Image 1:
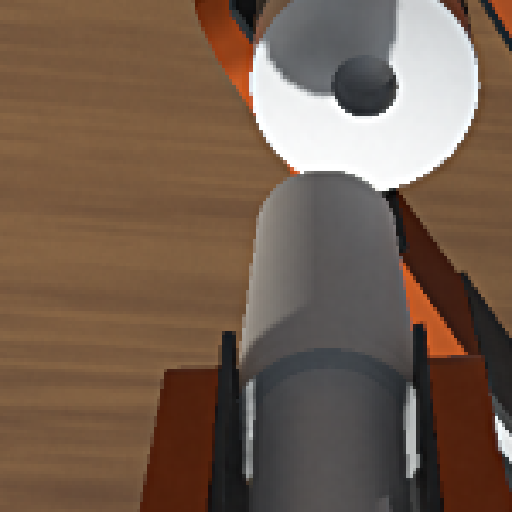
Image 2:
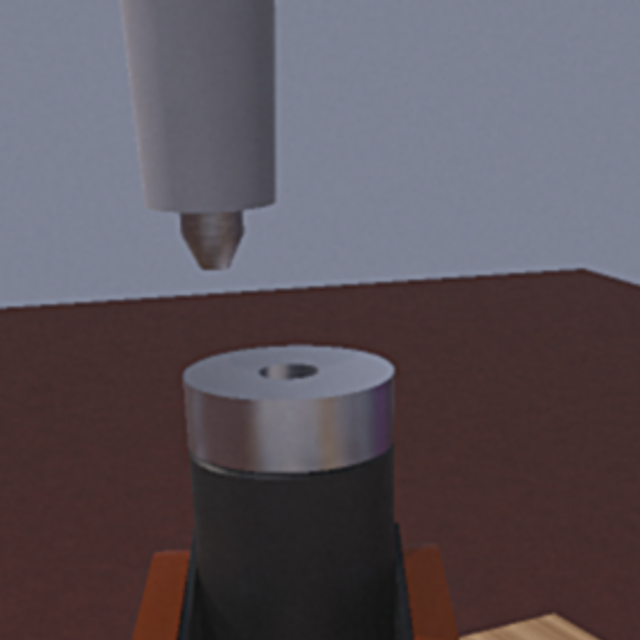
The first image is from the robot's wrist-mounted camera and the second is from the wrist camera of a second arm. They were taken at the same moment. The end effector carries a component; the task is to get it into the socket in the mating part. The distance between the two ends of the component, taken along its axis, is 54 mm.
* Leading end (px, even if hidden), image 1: [325, 202]
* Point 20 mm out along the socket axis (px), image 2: [278, 105]
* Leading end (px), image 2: [214, 267]
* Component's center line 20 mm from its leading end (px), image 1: [327, 340]
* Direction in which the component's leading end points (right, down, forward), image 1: [-0.04, -0.57, 0.82]

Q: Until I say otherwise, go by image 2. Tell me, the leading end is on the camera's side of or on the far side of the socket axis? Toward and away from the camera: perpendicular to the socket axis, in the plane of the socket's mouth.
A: Camera's side
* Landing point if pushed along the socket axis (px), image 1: [325, 150]

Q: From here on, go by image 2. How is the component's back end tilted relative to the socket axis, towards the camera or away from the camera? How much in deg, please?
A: 0°
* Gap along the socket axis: 8.9 mm

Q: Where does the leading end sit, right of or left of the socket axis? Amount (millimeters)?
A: 5.4 mm left
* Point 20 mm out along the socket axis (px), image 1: [371, 206]
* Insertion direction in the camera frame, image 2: [0.02, 0.90, 0.44]
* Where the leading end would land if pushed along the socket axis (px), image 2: [222, 382]
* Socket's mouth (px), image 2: [288, 371]
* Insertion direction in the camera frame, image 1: [-0.04, -0.57, 0.82]
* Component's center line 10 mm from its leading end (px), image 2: [206, 127]
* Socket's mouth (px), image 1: [365, 86]
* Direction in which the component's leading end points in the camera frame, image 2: [0.02, 0.90, 0.44]

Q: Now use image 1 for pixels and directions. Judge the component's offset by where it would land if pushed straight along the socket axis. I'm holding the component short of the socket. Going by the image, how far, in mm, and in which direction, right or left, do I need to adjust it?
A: 3.2 mm, right

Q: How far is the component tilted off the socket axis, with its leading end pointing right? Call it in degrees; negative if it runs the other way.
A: 0
